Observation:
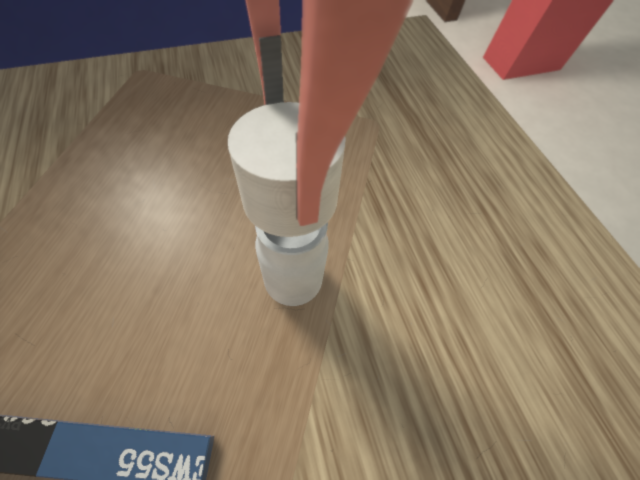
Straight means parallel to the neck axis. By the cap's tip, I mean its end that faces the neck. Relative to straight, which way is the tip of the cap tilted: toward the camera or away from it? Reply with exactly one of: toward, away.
toward

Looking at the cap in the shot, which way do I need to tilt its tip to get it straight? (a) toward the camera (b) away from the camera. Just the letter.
b

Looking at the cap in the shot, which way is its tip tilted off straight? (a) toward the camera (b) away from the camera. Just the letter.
a
